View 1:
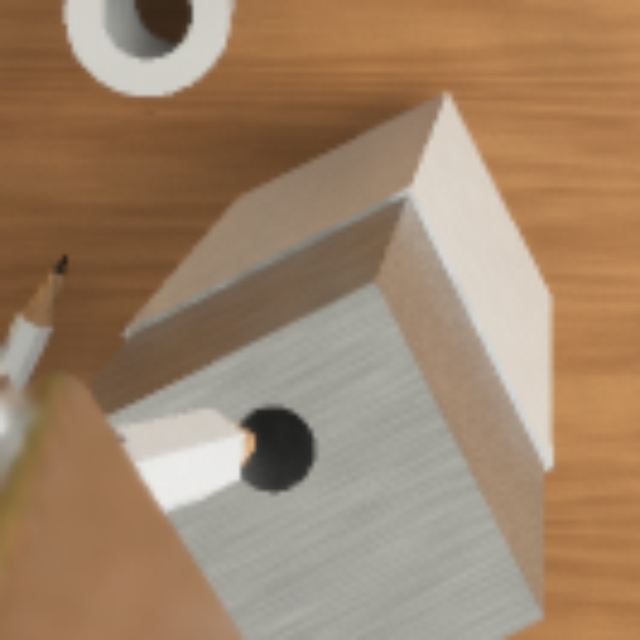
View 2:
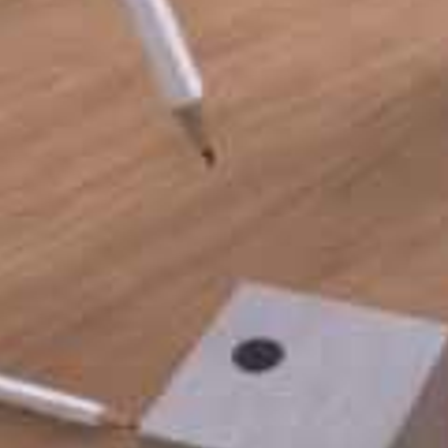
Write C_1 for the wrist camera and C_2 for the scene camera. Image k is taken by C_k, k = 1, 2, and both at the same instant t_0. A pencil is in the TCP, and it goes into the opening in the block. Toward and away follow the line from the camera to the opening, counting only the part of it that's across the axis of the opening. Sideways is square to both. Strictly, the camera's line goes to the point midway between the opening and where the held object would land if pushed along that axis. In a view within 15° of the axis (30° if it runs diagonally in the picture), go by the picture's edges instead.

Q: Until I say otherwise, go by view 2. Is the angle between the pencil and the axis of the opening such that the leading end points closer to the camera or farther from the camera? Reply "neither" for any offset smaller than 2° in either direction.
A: Closer
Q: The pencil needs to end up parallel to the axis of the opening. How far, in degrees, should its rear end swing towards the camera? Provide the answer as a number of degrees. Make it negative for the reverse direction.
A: +8
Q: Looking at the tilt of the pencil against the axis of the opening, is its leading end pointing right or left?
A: Right
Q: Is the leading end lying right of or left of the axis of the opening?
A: Left
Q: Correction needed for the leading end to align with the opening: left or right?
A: Right
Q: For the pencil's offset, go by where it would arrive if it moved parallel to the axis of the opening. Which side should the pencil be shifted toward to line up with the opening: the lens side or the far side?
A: the lens side
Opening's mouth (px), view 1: (273, 449)
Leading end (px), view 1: (255, 439)
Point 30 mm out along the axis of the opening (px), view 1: (232, 541)
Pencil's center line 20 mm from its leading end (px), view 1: (195, 456)
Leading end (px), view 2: (212, 163)
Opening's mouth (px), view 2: (258, 355)
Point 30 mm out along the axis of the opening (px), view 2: (247, 247)
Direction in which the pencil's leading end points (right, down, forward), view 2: [0.35, 0.79, 0.51]
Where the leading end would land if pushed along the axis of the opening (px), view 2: (229, 312)
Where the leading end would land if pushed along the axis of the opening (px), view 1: (307, 332)
